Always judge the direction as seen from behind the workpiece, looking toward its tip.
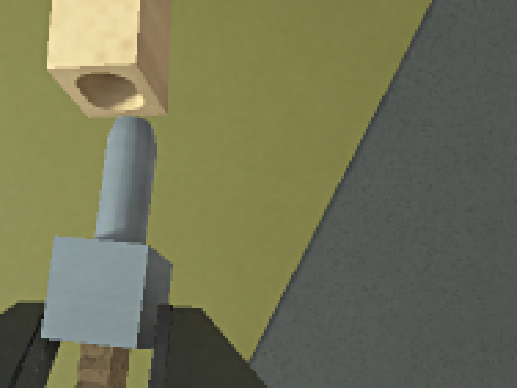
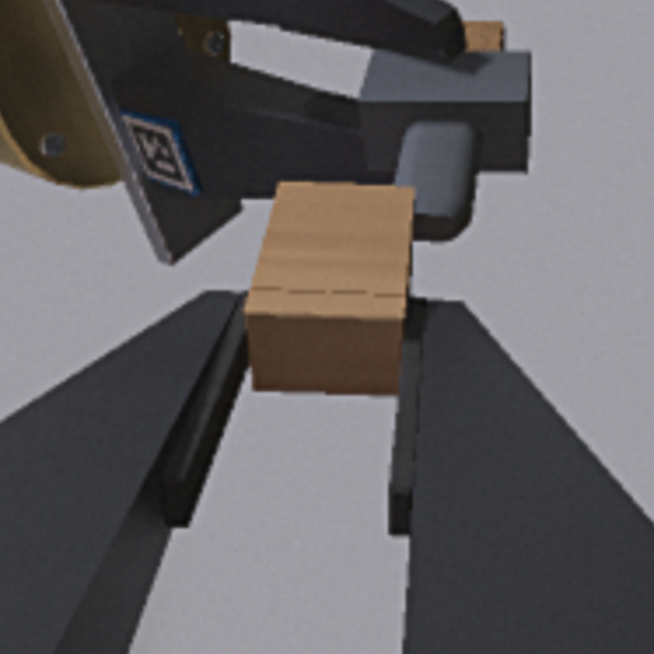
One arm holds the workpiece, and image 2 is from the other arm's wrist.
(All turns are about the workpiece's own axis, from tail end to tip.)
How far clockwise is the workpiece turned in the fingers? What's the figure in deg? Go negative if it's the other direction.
-6.4
